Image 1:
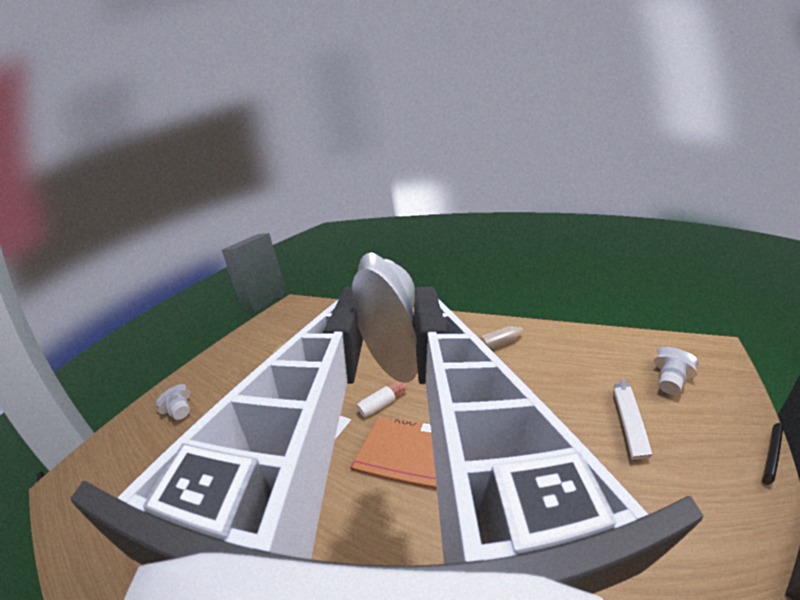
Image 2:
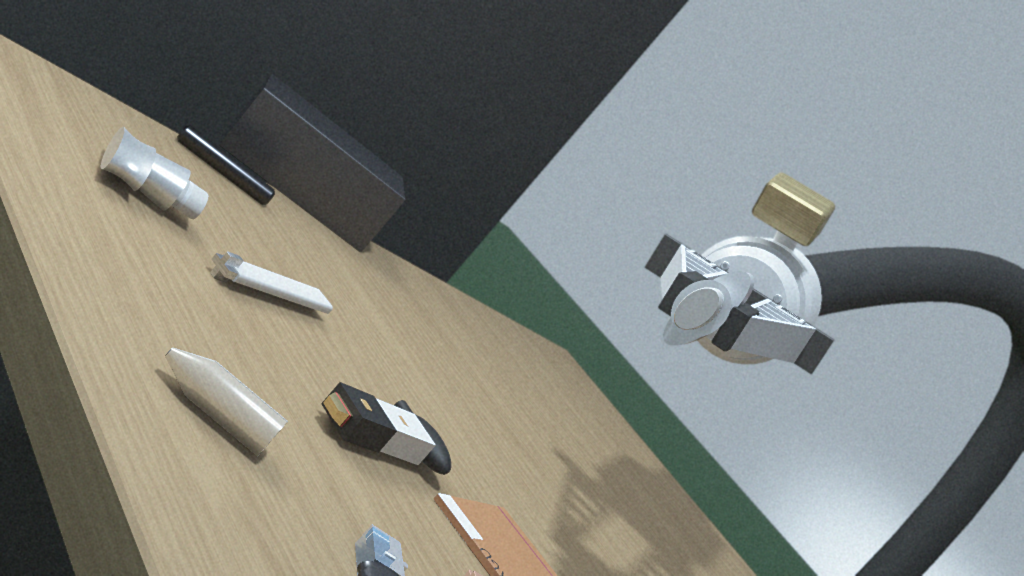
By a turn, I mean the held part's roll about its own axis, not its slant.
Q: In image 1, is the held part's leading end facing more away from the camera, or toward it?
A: away
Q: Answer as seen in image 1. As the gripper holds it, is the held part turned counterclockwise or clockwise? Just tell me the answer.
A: counterclockwise
